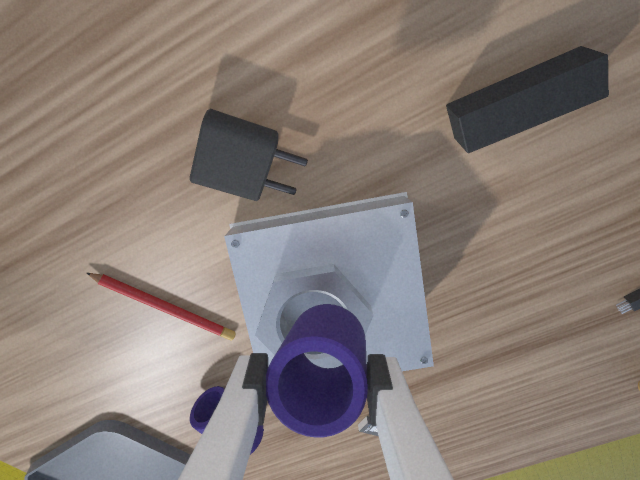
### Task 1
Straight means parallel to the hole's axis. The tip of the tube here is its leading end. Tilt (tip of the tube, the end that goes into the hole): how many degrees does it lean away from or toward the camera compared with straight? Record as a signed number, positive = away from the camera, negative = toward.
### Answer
11°
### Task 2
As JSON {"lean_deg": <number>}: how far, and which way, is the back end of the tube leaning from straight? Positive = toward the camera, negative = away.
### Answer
{"lean_deg": 11}
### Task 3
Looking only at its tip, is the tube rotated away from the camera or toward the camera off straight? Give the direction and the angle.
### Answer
Away from the camera, 11°
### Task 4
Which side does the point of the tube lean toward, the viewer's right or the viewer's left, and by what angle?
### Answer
The viewer's right, 6°
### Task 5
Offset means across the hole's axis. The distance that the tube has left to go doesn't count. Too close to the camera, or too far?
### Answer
Too close.
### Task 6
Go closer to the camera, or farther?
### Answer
Farther.
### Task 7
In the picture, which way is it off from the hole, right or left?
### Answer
right
